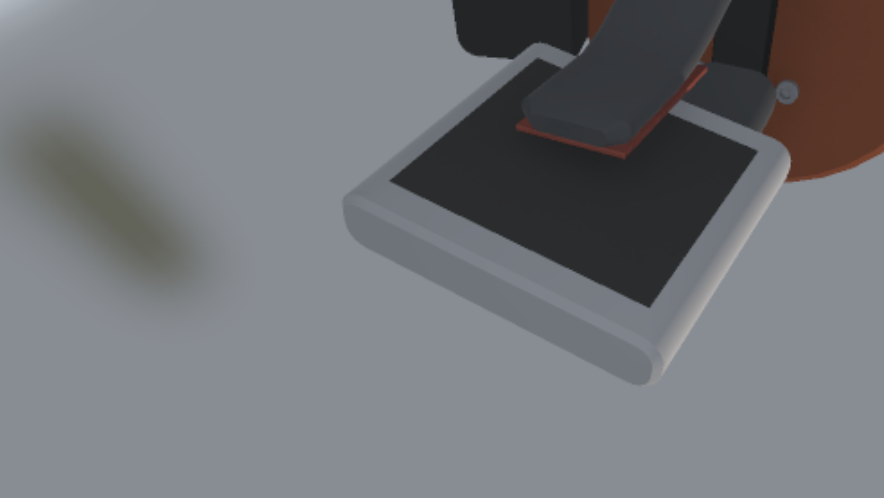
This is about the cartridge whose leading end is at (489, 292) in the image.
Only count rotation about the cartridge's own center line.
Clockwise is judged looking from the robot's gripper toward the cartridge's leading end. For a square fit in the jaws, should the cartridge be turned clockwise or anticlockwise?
clockwise
